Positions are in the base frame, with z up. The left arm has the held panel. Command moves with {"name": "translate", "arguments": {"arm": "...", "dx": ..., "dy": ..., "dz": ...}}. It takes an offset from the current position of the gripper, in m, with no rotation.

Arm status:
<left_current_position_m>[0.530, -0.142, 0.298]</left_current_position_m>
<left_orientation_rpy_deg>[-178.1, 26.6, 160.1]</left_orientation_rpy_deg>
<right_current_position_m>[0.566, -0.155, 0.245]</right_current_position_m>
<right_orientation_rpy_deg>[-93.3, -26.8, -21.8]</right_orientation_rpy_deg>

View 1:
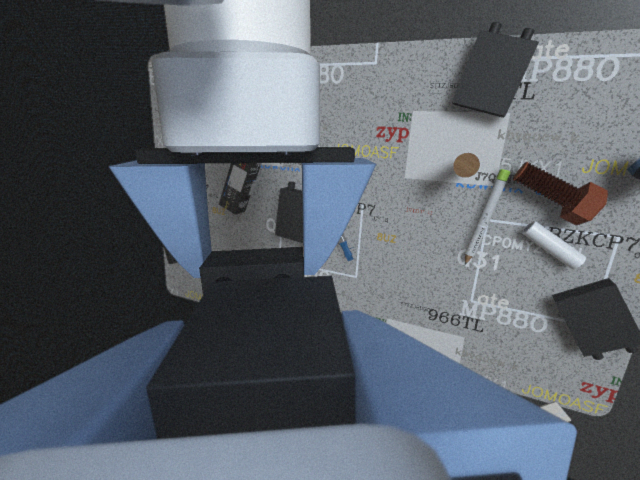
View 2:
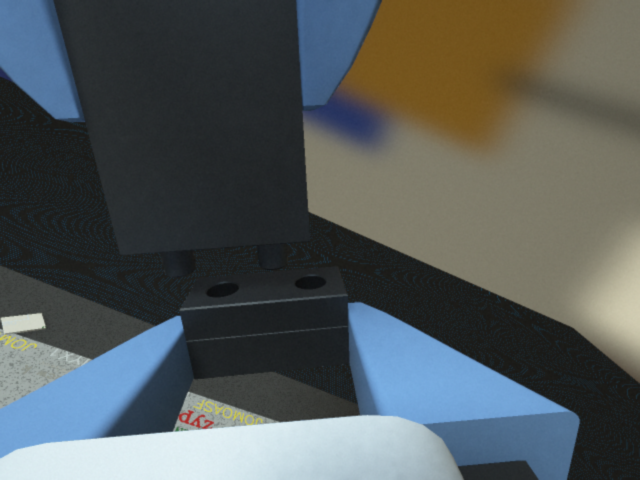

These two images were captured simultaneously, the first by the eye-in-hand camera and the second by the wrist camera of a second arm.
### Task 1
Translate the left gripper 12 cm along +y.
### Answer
{"name": "translate", "arguments": {"arm": "left", "dx": 0.000, "dy": 0.120, "dz": 0.000}}
